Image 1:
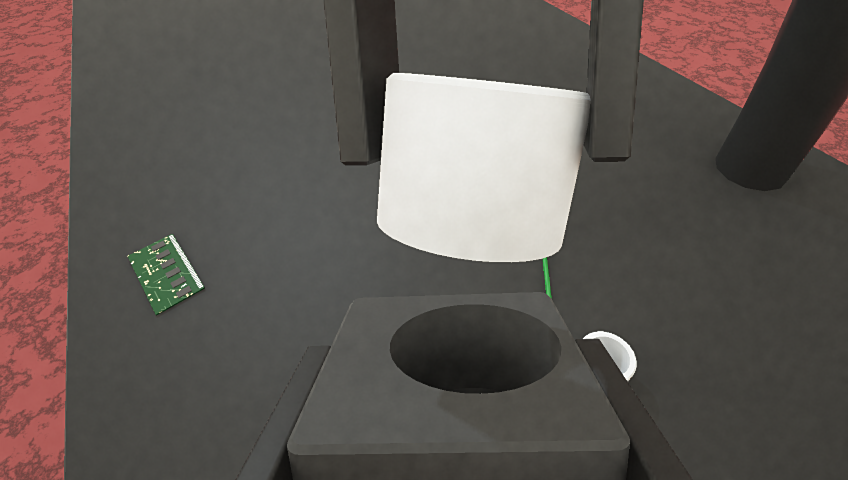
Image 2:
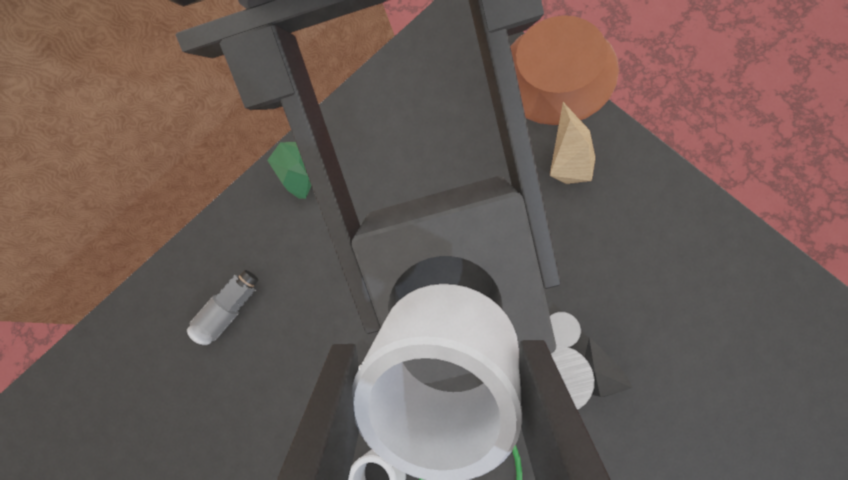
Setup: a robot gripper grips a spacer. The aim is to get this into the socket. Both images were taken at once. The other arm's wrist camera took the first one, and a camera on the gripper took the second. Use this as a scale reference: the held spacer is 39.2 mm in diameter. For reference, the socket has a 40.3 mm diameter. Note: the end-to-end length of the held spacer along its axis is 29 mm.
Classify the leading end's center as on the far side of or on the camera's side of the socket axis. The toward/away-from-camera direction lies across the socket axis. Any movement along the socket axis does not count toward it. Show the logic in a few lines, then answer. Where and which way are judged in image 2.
Image 2: leading end at [448, 347], socket at [445, 309]
Image 1: leading end at [468, 226], socket at [473, 340]
Let g be the gap along the axis, d the offset away from image 2's camera, and s the offset to the right in image 2
s ≈ 0.2 mm
In image 2 it looks 10.7 mm out along the axis: 0.44 g + 0.9 d = 10.7
In image 1 it looks 23.9 mm out along the axis: 0.87 g + 0.5 d + 0.07 s = 23.9
Solving: g = 28.7 mm, d = -2.1 mm
So: camera's side

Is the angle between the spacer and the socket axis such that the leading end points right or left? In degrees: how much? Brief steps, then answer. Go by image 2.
Leading end at [448, 347]
20 mm back along its center line: [438, 390]
If it were straight, that would be at [451, 390]
The difference has a component of 12.9 px left
At about 4.1 px/mm, that's 12.9 / 4.1 = 3.1 mm
Its rear end leans asin(3.1 / 20) = 9° that way, so its leading end points right
So: 9 deg right
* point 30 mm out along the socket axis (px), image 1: [470, 219]
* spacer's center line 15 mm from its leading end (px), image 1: [478, 156]
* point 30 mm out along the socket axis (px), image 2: [448, 356]
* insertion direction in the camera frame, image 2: [0.02, -0.30, 0.95]
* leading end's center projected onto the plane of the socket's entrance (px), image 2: [445, 303]
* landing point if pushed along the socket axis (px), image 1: [471, 346]

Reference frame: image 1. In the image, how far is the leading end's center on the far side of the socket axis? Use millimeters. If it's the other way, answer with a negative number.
-2.4

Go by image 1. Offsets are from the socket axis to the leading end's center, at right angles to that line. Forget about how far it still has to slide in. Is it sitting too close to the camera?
Yes

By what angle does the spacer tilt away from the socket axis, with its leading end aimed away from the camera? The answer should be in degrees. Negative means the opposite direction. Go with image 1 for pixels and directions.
+1

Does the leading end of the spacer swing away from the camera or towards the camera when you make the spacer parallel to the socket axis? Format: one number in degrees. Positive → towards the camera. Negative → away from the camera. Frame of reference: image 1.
+1
